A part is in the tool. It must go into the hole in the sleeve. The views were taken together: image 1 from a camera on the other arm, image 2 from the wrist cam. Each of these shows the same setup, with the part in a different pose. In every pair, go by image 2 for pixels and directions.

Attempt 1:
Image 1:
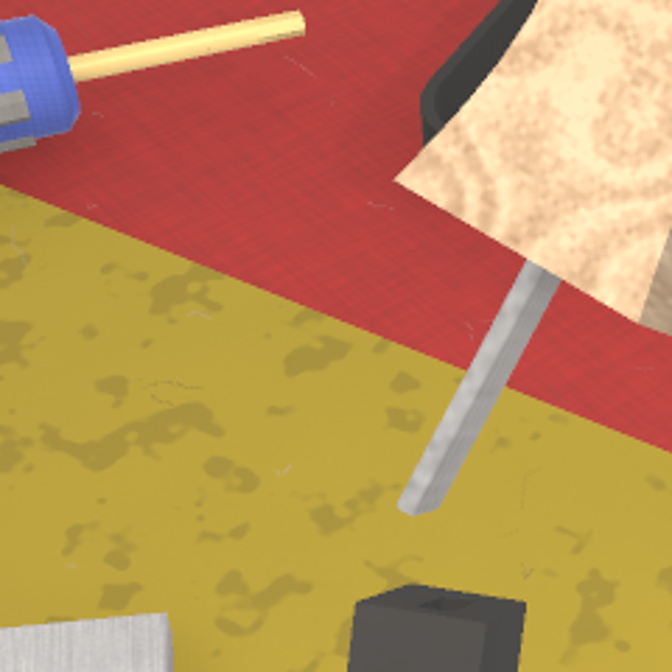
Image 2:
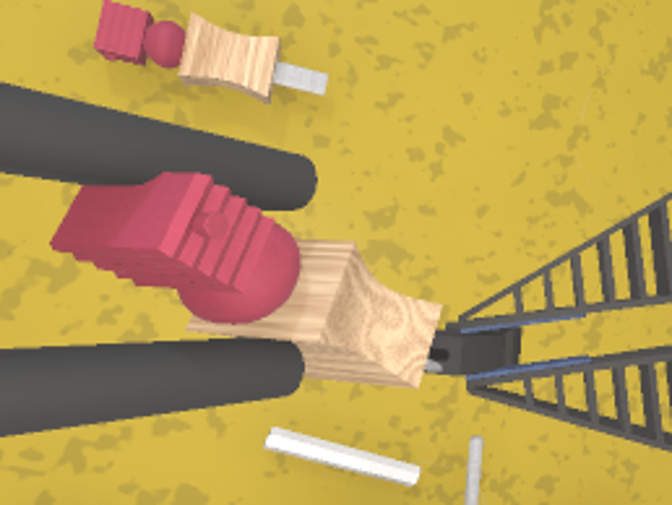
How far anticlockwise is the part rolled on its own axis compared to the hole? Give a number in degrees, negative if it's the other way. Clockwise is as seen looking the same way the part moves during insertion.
1
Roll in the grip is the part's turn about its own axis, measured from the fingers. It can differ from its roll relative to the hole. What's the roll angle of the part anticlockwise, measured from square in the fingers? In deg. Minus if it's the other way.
-1
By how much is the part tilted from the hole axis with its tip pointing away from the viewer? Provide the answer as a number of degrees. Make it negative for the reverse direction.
6
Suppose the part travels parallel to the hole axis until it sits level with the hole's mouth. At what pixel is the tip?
[441, 364]

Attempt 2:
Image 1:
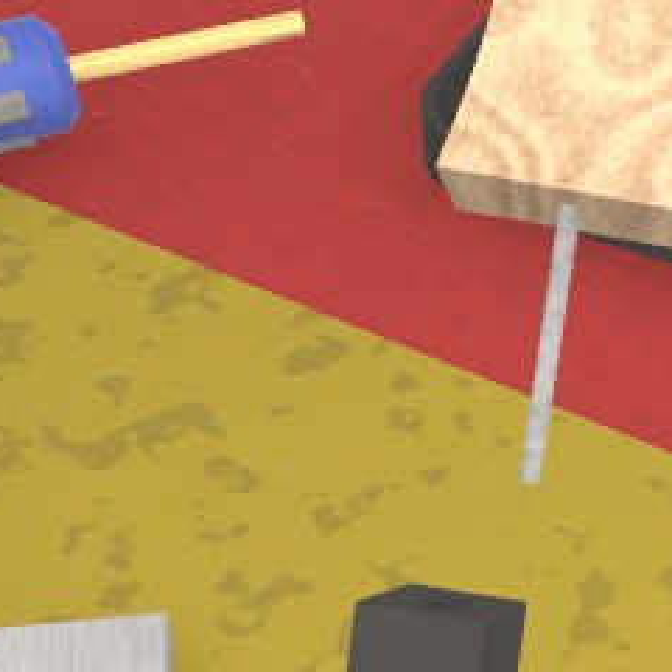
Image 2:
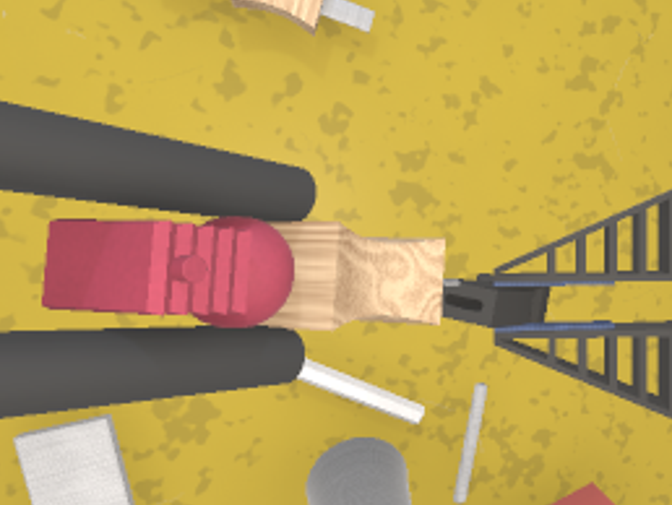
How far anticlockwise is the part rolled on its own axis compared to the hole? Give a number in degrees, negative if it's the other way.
9
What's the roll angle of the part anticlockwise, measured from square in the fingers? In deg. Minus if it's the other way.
0
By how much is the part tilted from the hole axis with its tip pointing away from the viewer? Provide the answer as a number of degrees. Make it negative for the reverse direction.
0
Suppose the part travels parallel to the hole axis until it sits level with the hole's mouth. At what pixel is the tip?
[465, 283]

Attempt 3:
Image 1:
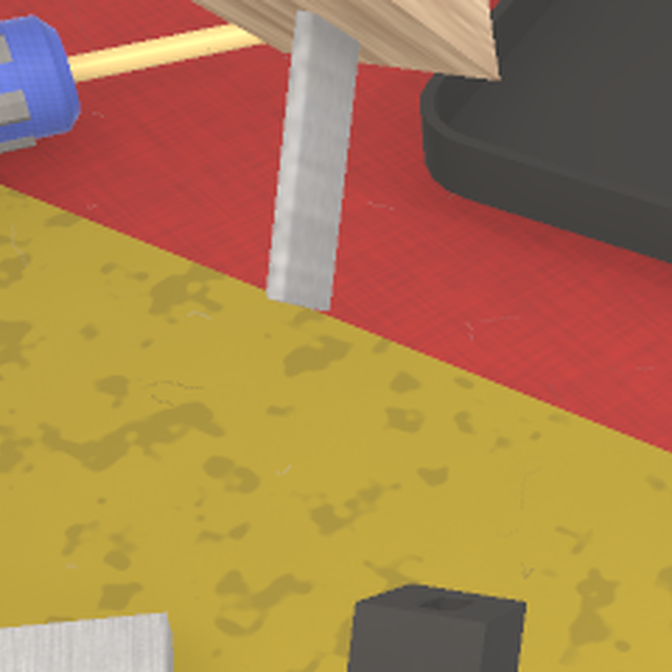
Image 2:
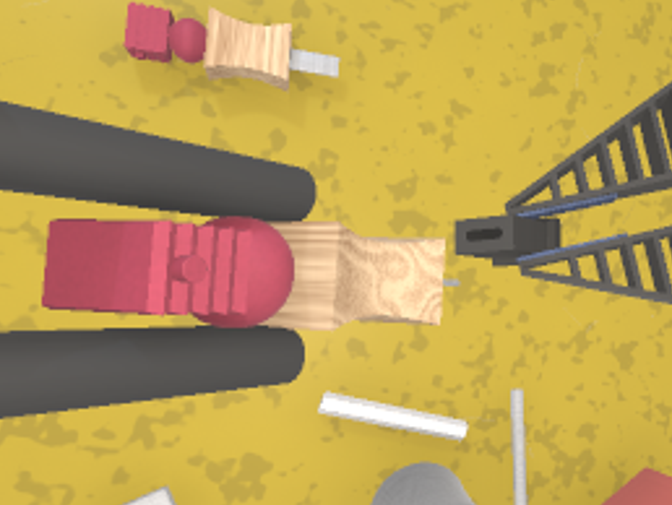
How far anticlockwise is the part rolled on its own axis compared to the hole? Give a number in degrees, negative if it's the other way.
-6
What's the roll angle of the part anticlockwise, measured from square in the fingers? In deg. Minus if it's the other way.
0
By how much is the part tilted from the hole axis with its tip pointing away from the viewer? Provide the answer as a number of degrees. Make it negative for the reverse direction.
0
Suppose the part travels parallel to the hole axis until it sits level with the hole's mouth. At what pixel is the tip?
[486, 284]

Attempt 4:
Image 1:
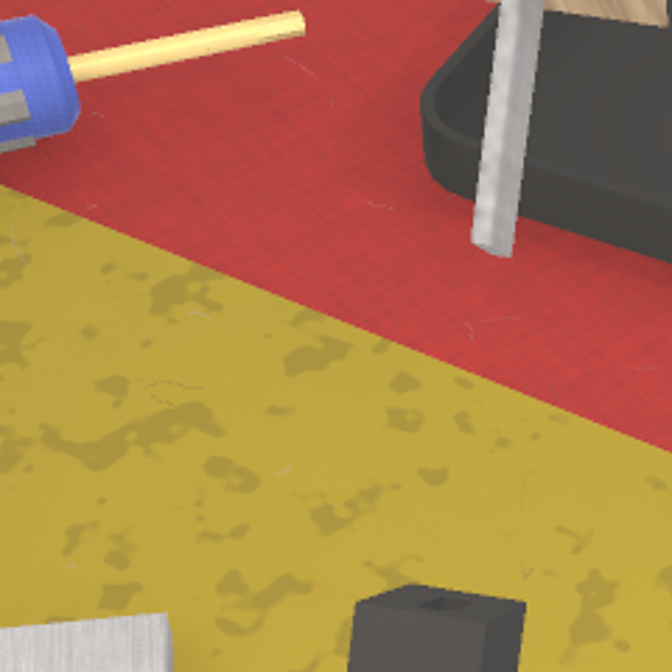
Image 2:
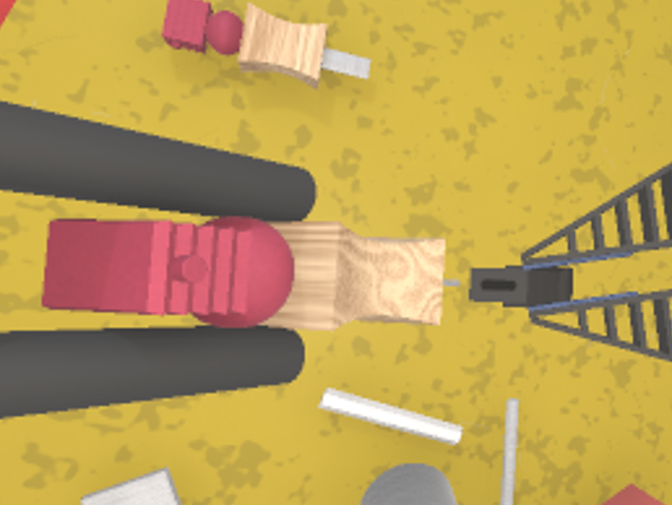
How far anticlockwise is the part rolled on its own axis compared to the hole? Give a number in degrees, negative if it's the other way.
0
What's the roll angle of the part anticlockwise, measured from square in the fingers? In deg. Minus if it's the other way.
0
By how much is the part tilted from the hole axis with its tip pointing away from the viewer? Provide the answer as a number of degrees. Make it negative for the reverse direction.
0
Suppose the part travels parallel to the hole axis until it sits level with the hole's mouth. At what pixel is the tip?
[498, 285]
